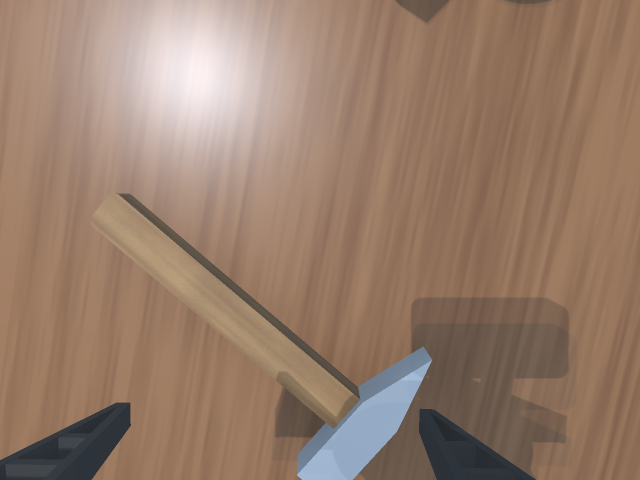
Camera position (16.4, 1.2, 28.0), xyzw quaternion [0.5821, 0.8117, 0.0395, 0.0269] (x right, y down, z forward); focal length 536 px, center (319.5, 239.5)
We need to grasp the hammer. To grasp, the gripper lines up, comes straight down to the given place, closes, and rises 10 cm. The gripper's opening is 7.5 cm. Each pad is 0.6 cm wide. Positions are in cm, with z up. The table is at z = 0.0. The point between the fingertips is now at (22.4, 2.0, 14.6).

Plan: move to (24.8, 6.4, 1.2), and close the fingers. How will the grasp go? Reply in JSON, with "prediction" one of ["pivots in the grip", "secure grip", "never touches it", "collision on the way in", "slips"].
{"prediction": "collision on the way in"}

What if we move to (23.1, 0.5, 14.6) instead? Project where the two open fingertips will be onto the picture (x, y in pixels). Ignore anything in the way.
(67, 422) and (356, 428)
